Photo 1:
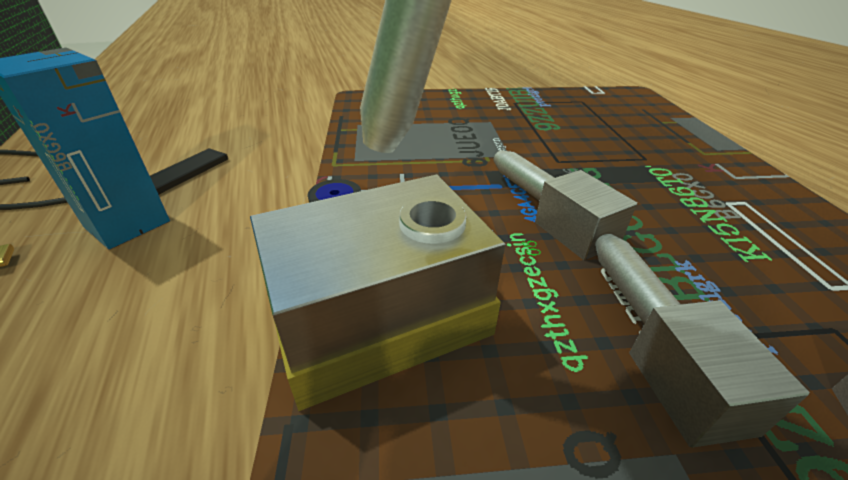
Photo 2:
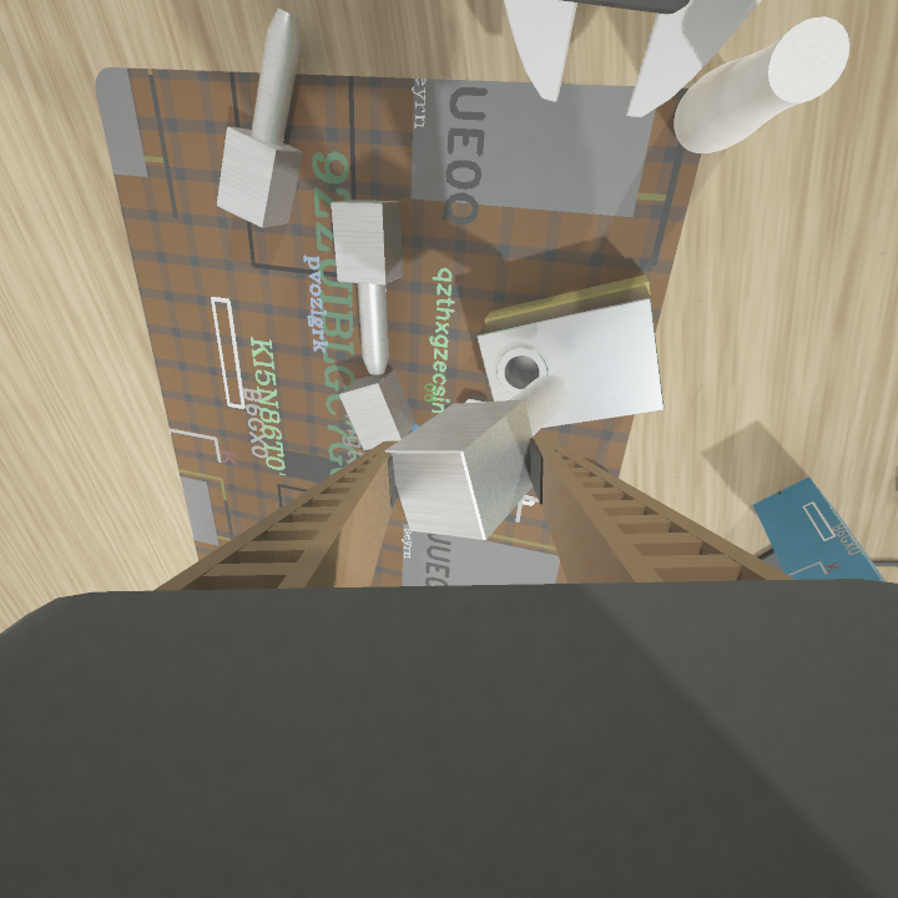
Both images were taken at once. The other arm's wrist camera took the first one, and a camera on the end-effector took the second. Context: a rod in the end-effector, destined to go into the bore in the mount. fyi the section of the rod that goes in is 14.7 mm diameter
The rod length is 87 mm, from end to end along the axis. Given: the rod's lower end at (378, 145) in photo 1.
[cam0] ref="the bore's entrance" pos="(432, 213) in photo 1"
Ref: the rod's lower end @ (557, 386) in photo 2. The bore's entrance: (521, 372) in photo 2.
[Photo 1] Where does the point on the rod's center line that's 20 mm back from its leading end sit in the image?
(398, 73)
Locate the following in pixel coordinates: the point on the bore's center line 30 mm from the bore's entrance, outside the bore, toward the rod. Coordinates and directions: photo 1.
(435, 130)
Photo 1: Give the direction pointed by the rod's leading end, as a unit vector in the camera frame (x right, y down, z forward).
[-0.31, 0.79, 0.53]
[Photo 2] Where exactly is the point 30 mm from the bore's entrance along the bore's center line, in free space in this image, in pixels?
(512, 397)
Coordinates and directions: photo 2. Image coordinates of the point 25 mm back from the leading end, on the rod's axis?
(530, 409)
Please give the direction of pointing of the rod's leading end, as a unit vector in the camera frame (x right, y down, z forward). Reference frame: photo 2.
[0.53, -0.42, 0.73]
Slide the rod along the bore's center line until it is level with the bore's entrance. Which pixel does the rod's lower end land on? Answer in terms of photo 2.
(562, 362)
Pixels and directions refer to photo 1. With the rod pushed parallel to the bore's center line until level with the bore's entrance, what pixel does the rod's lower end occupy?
(383, 228)
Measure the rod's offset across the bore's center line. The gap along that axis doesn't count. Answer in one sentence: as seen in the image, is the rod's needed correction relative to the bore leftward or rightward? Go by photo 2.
Its needed correction is leftward.
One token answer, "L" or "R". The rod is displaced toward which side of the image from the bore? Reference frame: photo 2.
R
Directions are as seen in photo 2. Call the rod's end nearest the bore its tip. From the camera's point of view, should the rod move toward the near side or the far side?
Toward the far side.
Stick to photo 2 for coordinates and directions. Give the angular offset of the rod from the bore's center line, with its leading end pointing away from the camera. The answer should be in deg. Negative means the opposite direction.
-5
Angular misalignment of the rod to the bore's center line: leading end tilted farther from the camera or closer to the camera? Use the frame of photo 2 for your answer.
Closer
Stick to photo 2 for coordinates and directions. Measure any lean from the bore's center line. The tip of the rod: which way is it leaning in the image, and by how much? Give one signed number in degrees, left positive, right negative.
-17°
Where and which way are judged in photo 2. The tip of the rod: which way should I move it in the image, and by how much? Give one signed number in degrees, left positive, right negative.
17°
